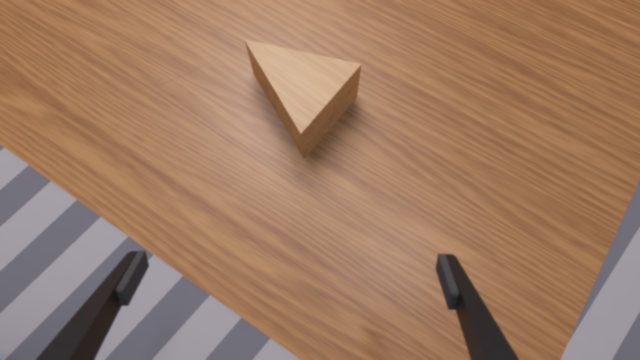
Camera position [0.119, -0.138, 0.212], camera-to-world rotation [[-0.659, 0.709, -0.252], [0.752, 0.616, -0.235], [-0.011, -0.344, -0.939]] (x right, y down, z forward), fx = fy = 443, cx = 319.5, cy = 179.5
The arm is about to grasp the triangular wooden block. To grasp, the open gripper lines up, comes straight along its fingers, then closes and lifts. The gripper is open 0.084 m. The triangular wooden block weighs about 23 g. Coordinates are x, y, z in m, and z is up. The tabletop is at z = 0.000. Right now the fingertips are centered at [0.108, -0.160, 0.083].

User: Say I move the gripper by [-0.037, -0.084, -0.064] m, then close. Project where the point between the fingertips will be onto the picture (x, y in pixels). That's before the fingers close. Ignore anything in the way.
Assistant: [226, 113]

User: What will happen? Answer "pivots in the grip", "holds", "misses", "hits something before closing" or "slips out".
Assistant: hits something before closing
